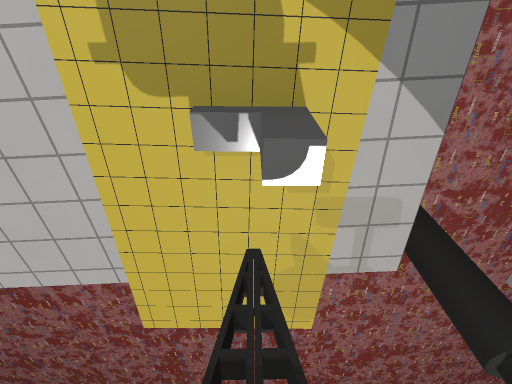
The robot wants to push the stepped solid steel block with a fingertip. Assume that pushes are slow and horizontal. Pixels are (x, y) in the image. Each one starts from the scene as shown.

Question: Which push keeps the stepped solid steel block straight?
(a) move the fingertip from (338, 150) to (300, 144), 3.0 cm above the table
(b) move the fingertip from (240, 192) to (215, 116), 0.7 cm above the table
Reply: (a)
